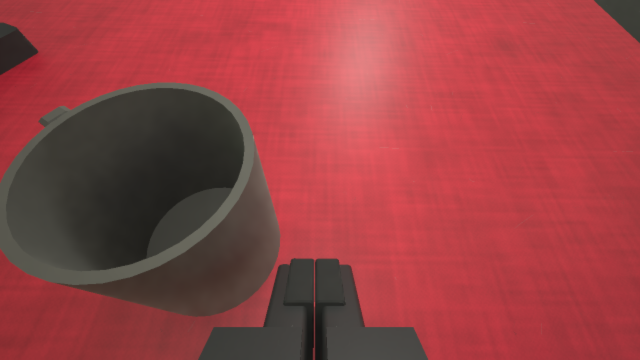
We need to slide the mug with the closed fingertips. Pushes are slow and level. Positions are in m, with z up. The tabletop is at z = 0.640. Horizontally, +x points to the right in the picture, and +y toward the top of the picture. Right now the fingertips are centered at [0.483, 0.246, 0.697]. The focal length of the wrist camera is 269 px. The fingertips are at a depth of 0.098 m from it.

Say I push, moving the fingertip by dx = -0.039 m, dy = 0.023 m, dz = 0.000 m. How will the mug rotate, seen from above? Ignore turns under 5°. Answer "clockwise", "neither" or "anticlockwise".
neither

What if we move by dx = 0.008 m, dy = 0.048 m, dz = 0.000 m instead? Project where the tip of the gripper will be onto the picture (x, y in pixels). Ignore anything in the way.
[332, 180]

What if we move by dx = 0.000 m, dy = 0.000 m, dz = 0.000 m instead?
[315, 290]

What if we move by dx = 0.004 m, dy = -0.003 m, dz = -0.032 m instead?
[323, 309]

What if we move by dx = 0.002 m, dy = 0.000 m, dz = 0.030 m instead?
[321, 270]
